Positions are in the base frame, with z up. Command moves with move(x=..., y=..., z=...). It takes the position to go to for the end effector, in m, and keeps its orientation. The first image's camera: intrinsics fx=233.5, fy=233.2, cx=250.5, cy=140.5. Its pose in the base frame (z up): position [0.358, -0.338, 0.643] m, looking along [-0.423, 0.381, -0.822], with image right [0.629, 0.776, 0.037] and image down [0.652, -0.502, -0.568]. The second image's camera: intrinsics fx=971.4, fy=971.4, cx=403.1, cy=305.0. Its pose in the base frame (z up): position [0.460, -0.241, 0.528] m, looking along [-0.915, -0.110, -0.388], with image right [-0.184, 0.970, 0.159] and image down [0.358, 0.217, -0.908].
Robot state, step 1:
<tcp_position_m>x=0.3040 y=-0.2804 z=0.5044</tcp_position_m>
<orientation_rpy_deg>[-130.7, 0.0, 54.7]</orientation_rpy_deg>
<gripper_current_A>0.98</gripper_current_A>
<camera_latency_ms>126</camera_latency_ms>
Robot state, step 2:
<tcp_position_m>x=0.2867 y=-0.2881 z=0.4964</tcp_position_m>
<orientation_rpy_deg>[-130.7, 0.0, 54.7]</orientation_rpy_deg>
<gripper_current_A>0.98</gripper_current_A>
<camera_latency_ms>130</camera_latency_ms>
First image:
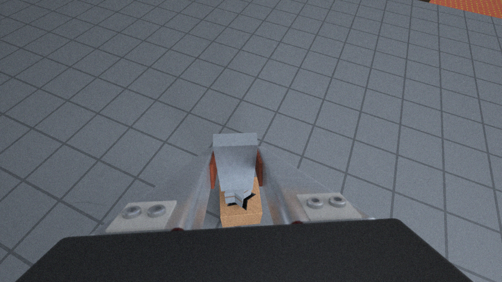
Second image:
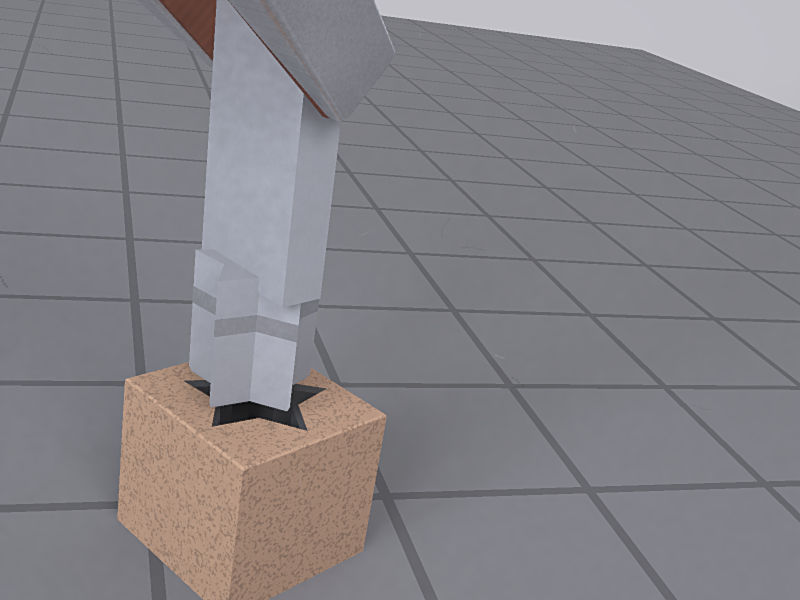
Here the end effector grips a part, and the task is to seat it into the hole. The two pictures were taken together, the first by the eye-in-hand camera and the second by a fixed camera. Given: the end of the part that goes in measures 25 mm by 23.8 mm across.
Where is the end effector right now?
x=0.2867 y=-0.2881 z=0.4964
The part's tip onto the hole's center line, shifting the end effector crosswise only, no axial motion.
move(x=0.2880, y=-0.2859, z=0.4964)
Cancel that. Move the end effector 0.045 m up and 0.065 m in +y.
move(x=0.2867, y=-0.2231, z=0.5414)
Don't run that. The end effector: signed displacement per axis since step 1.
x=-0.0173 y=-0.0077 z=-0.0080
